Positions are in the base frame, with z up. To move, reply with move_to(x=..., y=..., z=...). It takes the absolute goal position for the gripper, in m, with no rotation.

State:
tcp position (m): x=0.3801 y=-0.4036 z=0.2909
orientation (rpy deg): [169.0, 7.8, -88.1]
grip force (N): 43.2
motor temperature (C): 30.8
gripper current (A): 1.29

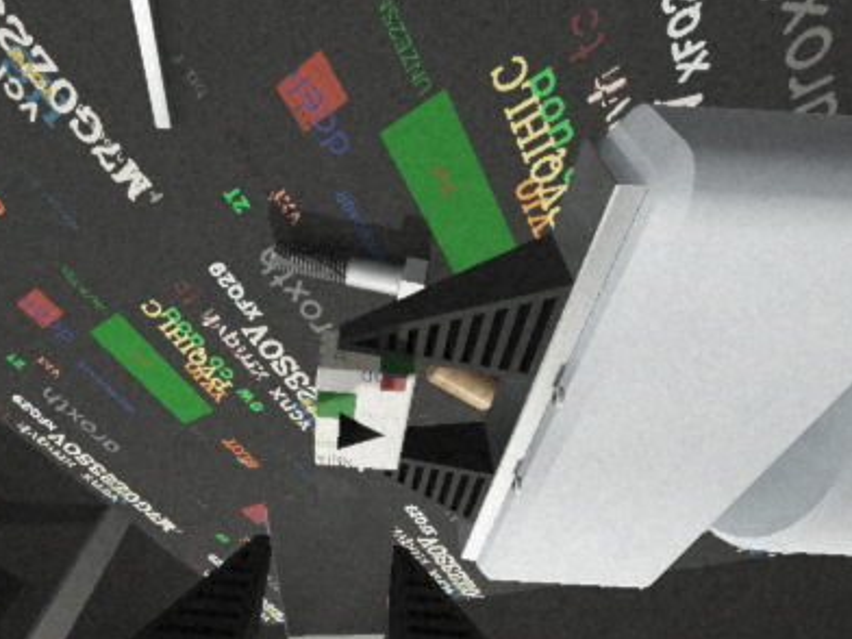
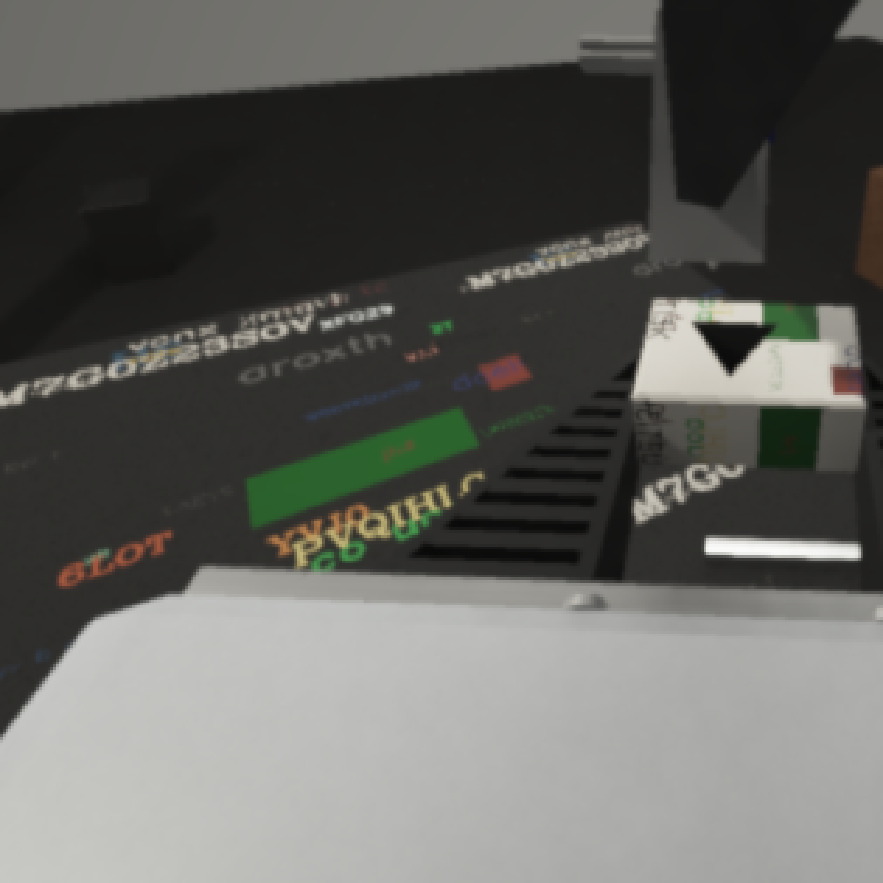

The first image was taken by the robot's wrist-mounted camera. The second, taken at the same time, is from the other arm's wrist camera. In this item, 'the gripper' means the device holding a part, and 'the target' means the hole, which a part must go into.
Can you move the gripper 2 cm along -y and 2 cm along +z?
move_to(x=0.3801, y=-0.4236, z=0.3109)
